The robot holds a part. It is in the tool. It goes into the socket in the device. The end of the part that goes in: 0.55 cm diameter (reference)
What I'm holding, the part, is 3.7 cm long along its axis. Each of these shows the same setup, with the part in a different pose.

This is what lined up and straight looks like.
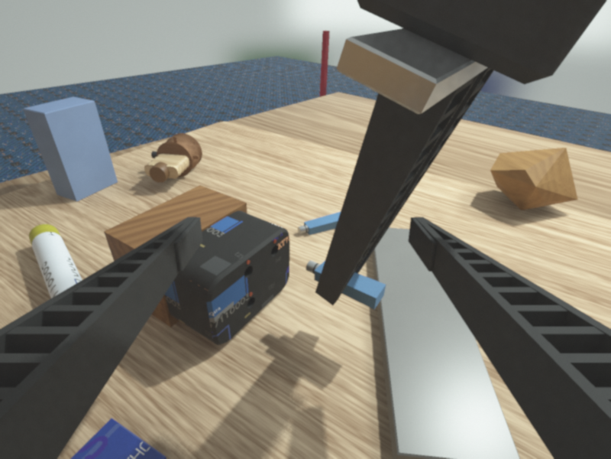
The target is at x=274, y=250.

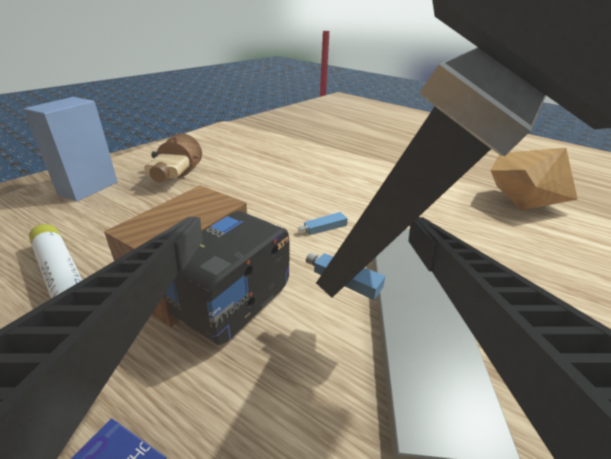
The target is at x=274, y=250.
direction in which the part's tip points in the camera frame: [-0.84, -0.32, 0.44]

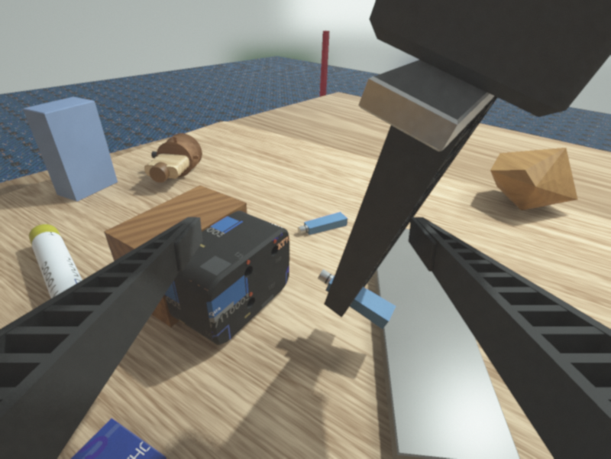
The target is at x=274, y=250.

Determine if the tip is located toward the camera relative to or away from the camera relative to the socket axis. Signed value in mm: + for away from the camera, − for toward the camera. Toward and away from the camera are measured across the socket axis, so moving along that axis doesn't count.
+1.4
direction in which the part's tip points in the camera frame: [-0.83, -0.51, 0.22]

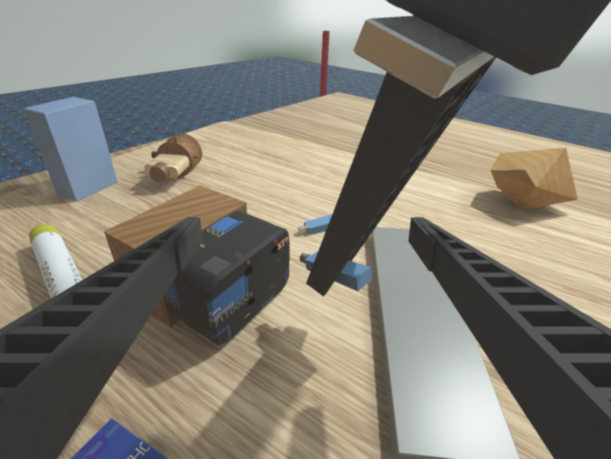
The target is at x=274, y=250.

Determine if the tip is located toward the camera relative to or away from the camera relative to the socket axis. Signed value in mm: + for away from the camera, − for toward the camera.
+3.1
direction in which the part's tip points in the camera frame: [-0.71, -0.20, 0.67]

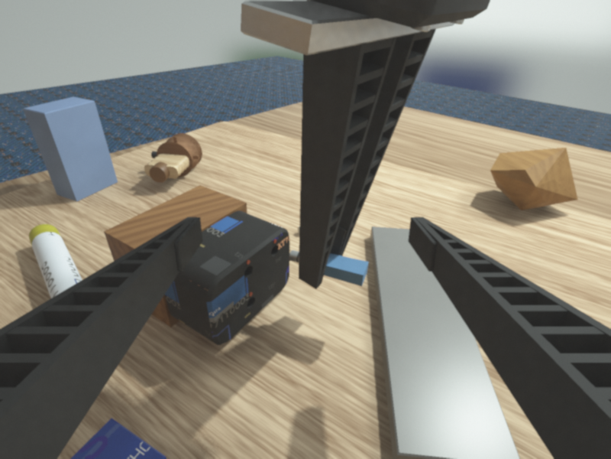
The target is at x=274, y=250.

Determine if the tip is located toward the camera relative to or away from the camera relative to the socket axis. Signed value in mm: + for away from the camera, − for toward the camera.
-1.3
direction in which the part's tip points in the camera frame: [-0.94, -0.21, 0.28]

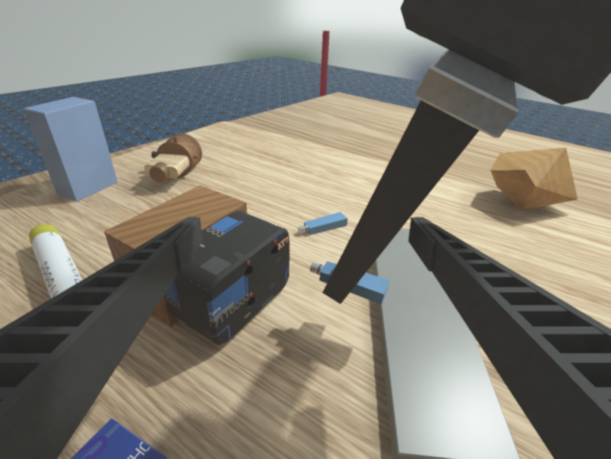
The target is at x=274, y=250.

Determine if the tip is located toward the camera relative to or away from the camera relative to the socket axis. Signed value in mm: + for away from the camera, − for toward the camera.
+3.7
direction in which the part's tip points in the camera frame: [-0.91, -0.29, 0.31]

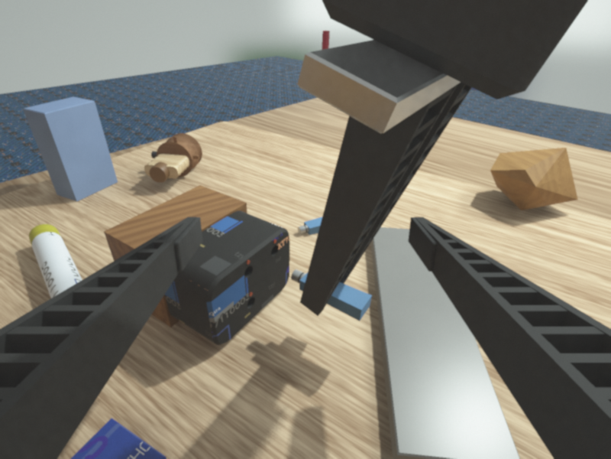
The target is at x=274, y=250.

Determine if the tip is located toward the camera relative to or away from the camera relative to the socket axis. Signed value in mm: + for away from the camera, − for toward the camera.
-4.5
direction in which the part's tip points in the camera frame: [-0.84, -0.33, 0.43]
